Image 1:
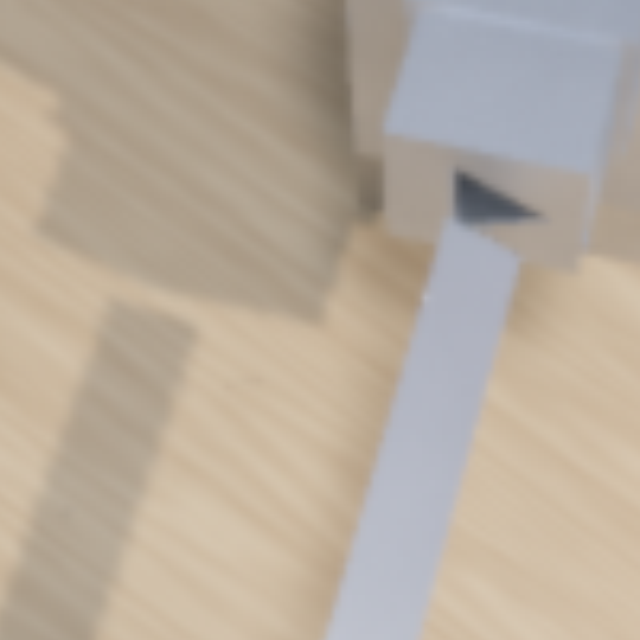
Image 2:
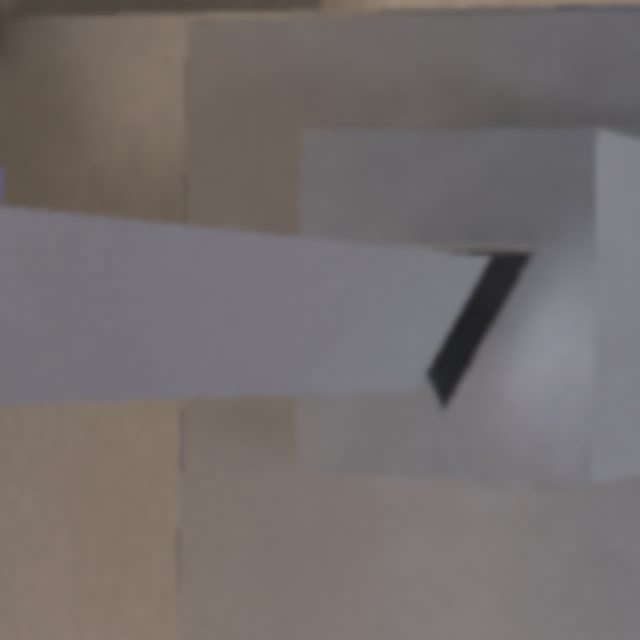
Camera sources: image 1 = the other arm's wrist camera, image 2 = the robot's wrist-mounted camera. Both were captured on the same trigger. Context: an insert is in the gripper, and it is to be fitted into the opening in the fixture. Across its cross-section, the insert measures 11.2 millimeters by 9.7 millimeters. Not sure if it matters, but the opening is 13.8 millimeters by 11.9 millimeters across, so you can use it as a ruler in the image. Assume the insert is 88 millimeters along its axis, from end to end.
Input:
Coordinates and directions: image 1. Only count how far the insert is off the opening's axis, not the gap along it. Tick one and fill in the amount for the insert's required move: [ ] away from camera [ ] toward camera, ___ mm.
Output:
Away from camera, 0.7 mm

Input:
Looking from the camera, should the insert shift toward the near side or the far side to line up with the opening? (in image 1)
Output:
Far side

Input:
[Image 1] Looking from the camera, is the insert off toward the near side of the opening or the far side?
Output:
Near side
